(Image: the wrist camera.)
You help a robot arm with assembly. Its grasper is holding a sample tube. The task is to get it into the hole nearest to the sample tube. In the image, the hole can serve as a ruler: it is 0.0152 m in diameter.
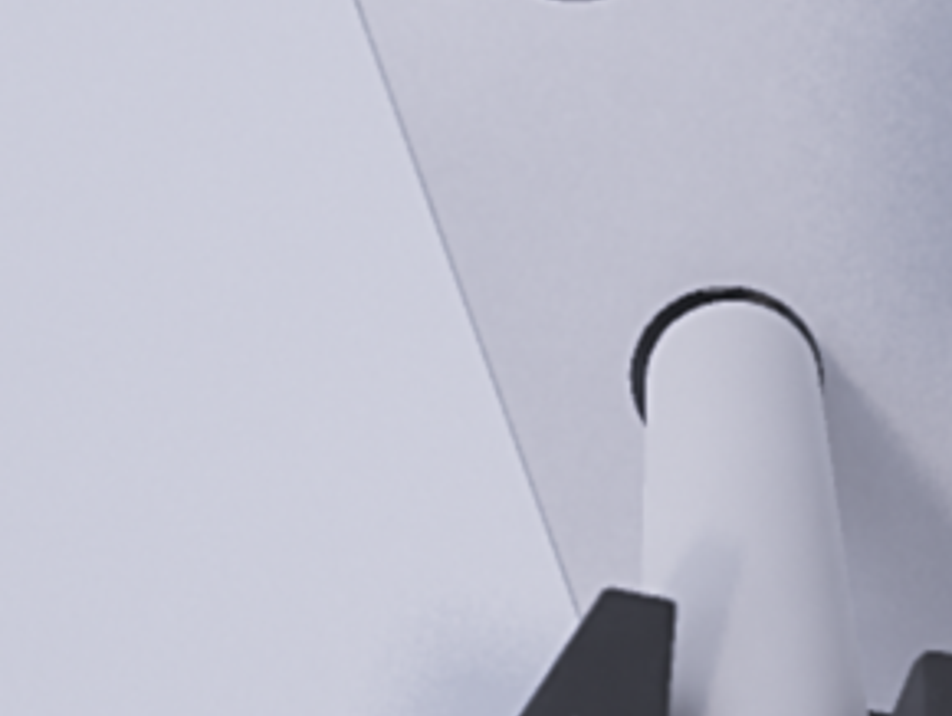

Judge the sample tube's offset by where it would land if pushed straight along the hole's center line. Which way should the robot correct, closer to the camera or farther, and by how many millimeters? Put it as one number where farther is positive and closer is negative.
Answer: +1.0 mm
